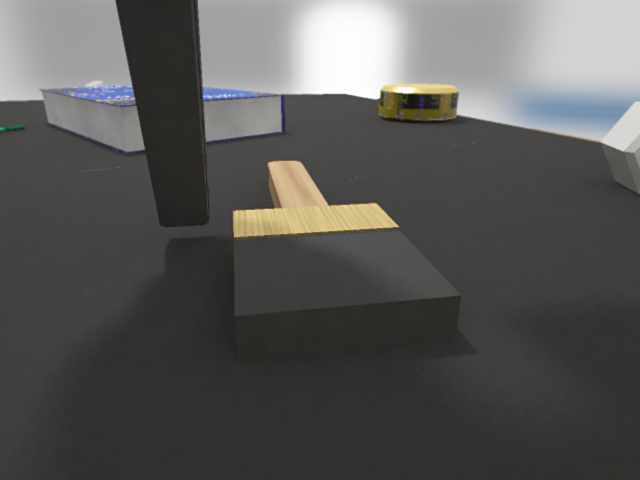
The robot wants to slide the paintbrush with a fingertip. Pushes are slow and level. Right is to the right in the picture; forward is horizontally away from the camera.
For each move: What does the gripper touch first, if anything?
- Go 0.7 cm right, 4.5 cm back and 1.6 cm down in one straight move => The table
